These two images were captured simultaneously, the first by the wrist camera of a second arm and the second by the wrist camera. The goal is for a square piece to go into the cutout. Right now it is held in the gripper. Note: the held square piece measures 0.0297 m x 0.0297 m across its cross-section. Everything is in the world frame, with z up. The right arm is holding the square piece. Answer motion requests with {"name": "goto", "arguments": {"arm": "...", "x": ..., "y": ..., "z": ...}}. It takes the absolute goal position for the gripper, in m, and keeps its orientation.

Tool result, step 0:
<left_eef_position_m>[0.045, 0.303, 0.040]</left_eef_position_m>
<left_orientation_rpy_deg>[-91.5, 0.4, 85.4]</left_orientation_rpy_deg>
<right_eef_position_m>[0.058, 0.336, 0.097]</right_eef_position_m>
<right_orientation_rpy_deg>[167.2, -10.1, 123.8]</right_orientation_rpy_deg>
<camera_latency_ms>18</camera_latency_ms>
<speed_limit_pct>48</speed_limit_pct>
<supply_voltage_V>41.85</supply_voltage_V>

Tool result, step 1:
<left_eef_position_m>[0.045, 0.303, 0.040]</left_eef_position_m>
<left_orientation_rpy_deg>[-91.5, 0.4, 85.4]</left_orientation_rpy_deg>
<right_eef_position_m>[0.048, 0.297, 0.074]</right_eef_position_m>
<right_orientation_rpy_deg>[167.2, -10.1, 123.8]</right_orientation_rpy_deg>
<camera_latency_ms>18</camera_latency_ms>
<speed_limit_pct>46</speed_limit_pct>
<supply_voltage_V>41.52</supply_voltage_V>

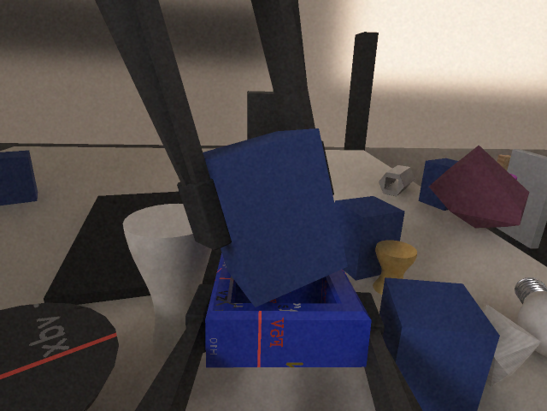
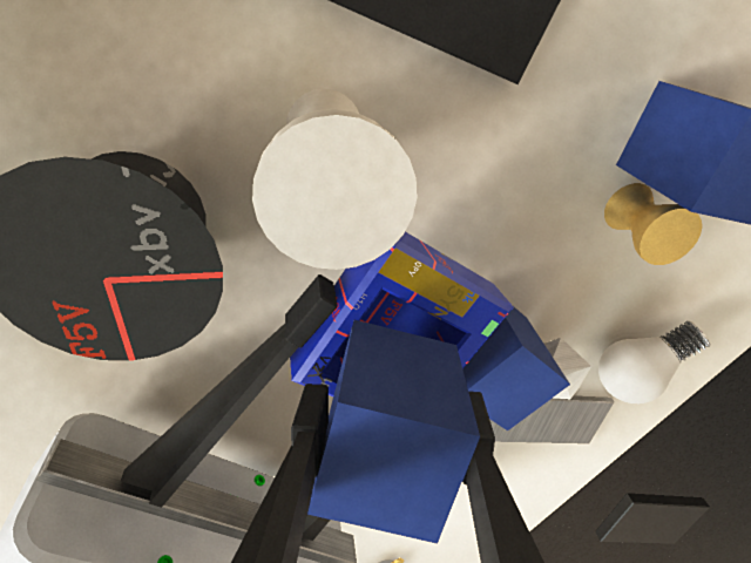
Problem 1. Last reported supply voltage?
41.52 V
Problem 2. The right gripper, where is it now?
[0.048, 0.297, 0.074]
